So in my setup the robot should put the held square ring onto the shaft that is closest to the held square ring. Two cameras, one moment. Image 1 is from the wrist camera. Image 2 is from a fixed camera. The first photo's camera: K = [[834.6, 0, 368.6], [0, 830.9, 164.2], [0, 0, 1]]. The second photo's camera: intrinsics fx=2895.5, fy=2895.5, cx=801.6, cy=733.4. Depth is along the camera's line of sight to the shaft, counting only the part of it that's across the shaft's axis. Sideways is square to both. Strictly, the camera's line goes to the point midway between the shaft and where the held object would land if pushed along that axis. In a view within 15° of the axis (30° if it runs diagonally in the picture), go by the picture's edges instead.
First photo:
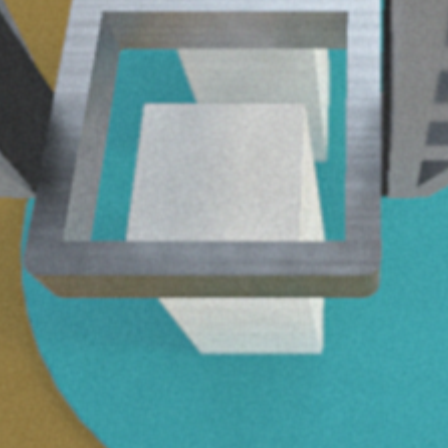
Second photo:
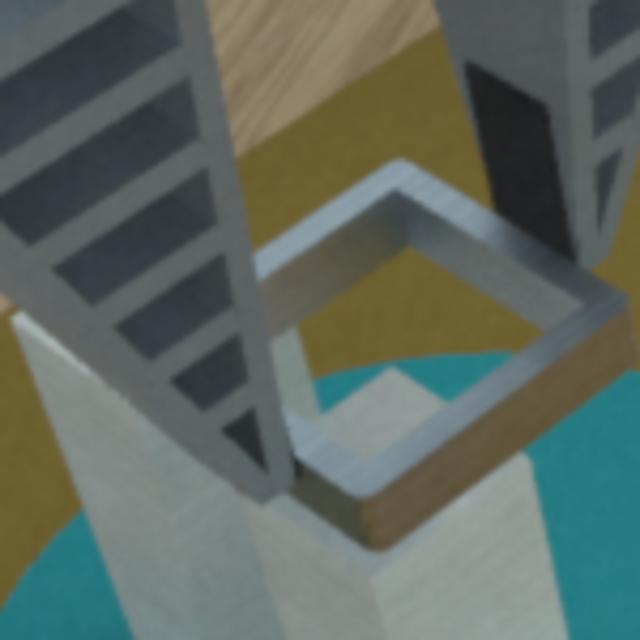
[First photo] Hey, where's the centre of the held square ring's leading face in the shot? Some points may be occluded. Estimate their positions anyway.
(226, 150)
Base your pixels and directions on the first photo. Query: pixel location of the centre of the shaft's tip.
(218, 176)
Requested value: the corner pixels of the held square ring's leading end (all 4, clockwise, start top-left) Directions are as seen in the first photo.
(95, 24), (378, 24), (380, 298), (47, 298)
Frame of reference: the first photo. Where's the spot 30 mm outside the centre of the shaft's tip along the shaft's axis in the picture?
(178, 72)
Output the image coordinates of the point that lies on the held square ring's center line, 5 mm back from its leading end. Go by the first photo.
(220, 133)
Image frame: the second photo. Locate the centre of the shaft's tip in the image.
(381, 468)
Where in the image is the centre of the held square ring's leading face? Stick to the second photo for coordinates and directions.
(396, 377)
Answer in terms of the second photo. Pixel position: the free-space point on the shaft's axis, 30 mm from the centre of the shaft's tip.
(331, 282)
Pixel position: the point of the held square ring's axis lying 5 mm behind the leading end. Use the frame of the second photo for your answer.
(388, 346)
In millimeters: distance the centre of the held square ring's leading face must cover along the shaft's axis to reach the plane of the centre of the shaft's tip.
14.2 mm
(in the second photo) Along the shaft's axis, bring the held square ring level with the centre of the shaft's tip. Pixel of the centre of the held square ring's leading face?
(418, 462)
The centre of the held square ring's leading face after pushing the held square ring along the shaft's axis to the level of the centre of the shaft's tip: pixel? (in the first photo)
(240, 192)
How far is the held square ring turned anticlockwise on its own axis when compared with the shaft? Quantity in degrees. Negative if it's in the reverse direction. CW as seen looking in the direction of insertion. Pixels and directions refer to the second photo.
0
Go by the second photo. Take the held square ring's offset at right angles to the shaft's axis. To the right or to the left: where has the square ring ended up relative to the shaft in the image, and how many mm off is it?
To the right, 4.5 mm
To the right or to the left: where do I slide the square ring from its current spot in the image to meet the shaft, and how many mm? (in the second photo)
To the left, 4.5 mm
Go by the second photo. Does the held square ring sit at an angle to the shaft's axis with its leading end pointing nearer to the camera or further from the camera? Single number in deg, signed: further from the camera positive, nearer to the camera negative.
0
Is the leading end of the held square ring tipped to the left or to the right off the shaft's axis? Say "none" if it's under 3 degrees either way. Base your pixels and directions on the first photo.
none
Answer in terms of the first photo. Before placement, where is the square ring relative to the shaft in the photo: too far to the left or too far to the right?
It's too far to the right.
